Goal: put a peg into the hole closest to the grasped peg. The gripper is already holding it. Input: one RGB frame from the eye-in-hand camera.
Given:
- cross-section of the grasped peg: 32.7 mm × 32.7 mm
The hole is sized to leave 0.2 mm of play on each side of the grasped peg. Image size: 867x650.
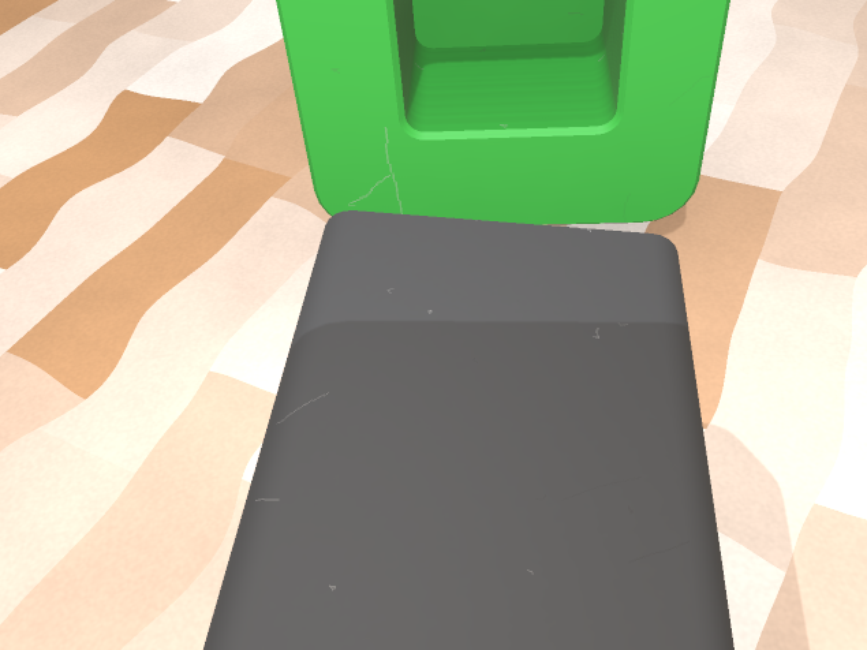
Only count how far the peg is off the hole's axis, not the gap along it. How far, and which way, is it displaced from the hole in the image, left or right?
2.8 mm left
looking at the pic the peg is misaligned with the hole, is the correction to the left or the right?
to the right
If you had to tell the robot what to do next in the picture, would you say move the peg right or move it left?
I'd say move it right.
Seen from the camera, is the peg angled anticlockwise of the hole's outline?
No
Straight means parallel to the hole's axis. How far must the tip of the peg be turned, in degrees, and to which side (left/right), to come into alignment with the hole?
3 degrees, left
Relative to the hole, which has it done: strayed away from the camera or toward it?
away
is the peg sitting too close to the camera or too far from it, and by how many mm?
too far from the camera, 3.2 mm
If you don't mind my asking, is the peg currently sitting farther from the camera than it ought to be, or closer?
farther
